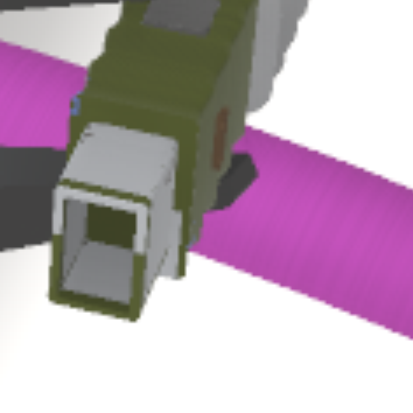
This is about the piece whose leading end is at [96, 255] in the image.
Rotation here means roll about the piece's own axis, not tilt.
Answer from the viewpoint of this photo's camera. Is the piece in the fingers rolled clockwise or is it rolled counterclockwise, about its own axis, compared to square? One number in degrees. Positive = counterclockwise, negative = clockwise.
-26
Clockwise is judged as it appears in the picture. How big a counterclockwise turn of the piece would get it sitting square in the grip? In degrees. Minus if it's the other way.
26
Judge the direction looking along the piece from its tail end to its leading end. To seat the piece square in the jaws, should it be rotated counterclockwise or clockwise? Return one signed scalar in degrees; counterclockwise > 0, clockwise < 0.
-26
